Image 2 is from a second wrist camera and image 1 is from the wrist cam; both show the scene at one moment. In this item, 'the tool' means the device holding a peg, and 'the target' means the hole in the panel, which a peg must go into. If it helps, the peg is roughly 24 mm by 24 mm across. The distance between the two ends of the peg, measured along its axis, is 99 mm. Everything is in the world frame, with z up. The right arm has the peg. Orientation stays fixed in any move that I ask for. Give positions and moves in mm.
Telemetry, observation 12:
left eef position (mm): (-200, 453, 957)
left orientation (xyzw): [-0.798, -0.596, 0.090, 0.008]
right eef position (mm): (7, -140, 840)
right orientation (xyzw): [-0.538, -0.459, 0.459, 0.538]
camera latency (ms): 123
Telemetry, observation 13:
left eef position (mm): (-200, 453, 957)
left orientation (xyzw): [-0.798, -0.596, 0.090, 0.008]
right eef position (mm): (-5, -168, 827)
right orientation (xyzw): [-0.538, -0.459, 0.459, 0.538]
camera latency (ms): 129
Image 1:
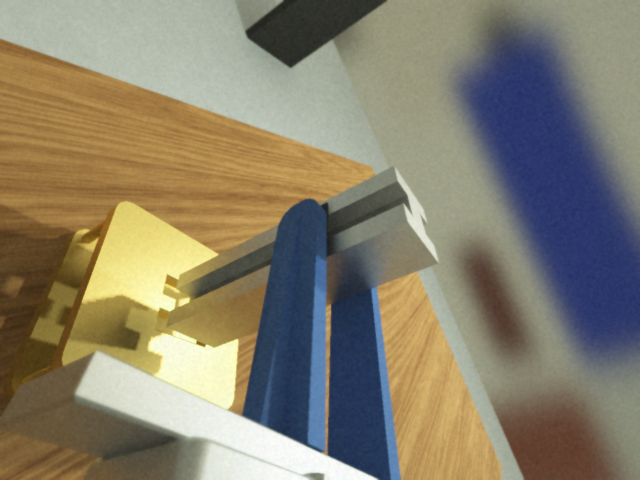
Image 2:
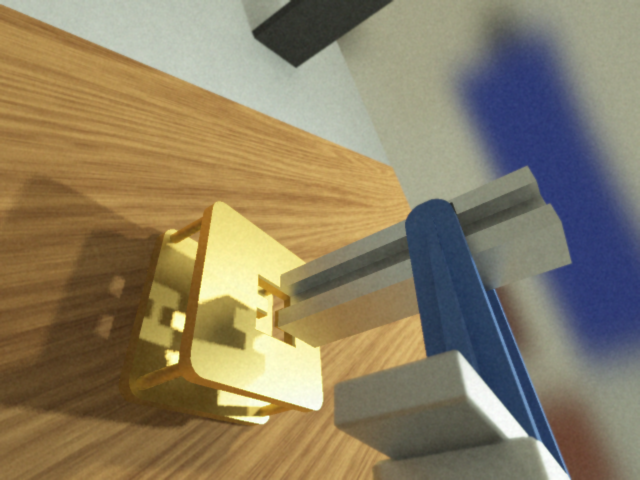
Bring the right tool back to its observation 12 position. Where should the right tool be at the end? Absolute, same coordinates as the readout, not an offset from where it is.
(7, -140, 840)
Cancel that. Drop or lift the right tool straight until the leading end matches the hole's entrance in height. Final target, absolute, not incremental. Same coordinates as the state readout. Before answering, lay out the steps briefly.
Now at (-5, -168, 827)
Move by (0, 0, -17)
x: -5 + 0 = -5
y: -168 + 0 = -168
z: 827 - 17 = 810
So: (-5, -168, 810)
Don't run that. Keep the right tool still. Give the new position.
(-5, -168, 827)
